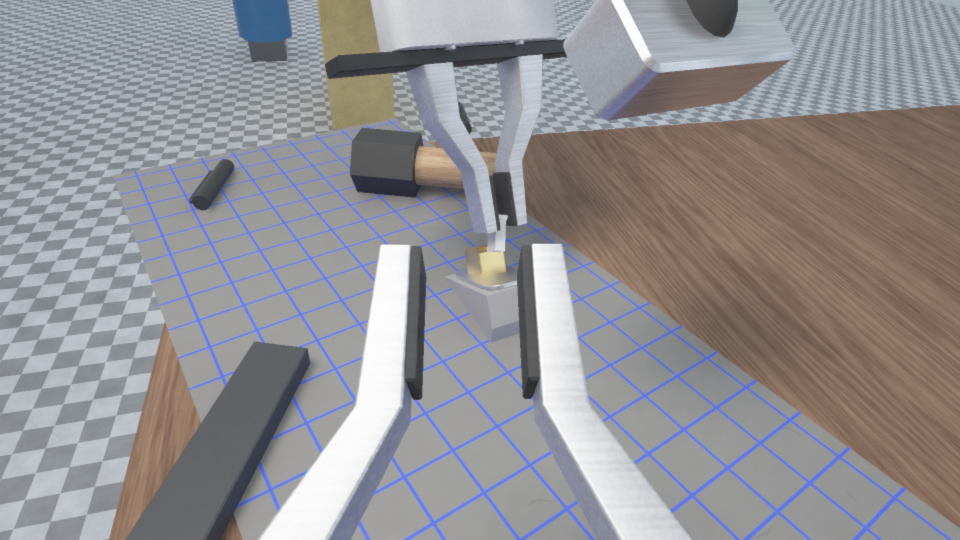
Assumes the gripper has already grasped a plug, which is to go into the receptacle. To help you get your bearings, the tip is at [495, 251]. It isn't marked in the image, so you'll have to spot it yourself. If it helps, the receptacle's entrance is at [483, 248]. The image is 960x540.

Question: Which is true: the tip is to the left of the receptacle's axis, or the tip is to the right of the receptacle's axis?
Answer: Right

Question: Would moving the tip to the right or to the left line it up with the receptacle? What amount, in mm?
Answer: Left, 5.7 mm

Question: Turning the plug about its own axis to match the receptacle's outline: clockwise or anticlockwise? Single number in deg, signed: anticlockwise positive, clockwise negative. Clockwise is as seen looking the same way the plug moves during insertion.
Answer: -2

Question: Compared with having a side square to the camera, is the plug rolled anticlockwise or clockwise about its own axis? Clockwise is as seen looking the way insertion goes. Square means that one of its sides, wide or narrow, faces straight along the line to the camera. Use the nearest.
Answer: Anticlockwise

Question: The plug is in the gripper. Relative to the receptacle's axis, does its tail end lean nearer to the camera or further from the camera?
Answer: Further

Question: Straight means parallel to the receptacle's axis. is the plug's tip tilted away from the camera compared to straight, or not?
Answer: no

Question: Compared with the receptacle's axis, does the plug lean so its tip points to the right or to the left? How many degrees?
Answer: Left, 11°

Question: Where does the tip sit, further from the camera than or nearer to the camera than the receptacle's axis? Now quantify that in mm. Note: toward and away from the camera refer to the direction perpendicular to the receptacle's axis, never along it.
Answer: Can't tell exactly from this view: probably between 30.0 mm nearer and 19.0 mm nearer. I'd look again from closer, or from another side.
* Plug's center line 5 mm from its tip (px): [496, 240]
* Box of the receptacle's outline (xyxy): [474, 246, 492, 250]
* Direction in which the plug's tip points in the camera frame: [-0.03, 1.00, -0.02]
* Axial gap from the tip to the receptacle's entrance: 2.8 mm
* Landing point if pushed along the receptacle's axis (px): [496, 257]
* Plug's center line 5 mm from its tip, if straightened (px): [494, 241]
